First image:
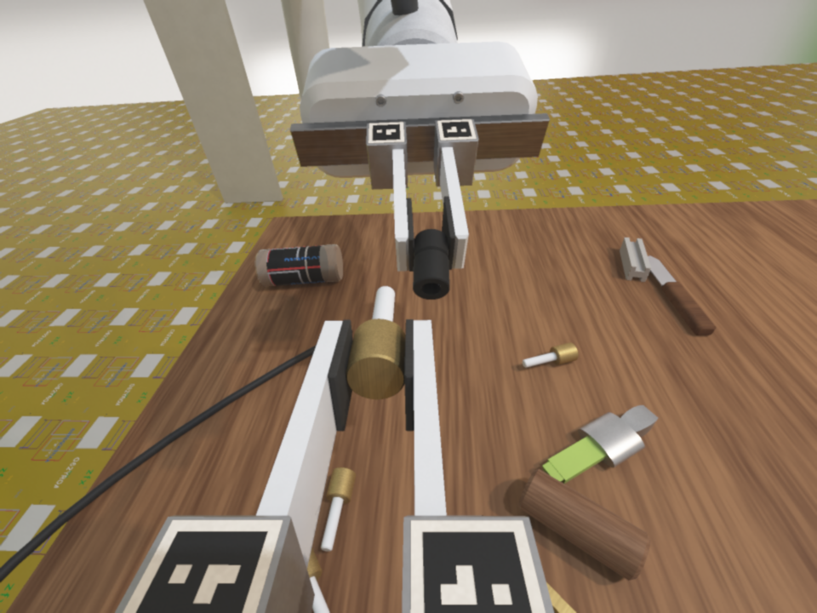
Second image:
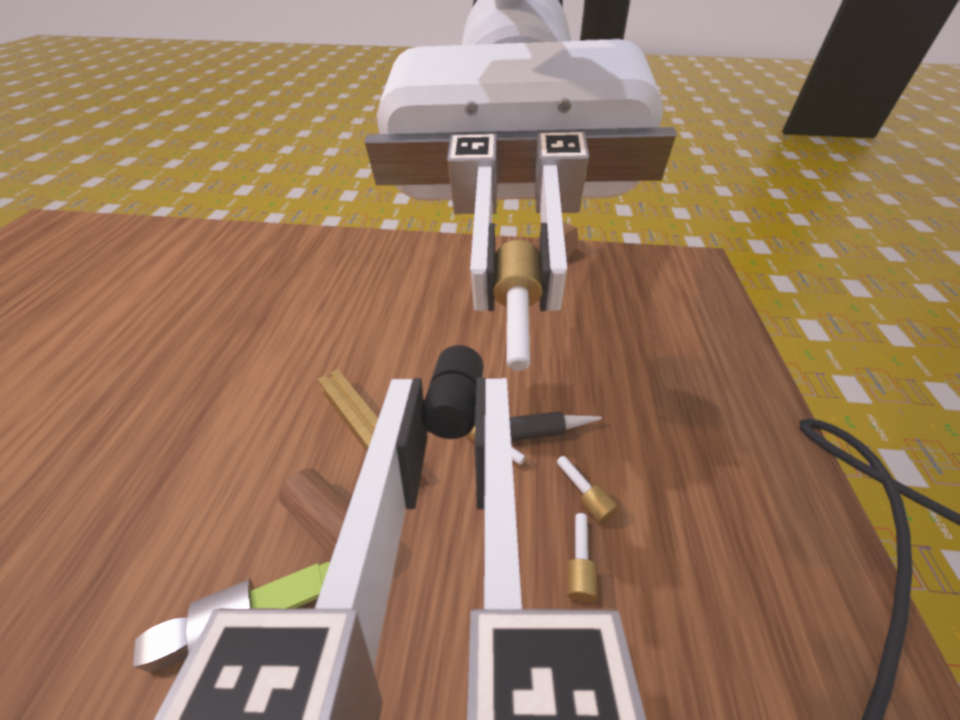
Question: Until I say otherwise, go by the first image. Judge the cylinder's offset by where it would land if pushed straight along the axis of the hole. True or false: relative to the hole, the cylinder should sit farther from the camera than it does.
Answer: False

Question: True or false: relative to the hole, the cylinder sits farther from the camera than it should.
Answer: True

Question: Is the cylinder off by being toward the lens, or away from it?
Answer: Away from the lens, 1.3 mm.

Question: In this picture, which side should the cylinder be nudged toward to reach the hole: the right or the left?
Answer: It should be nudged toward the right.

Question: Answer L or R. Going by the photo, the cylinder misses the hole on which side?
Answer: L

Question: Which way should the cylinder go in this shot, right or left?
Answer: It should go right.

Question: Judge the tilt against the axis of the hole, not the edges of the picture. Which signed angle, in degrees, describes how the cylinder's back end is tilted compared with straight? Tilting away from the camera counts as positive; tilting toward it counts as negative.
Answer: -24°

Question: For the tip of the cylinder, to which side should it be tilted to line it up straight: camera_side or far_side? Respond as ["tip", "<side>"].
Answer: ["tip", "camera_side"]

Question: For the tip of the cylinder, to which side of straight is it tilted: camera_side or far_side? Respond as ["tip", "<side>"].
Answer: ["tip", "far_side"]
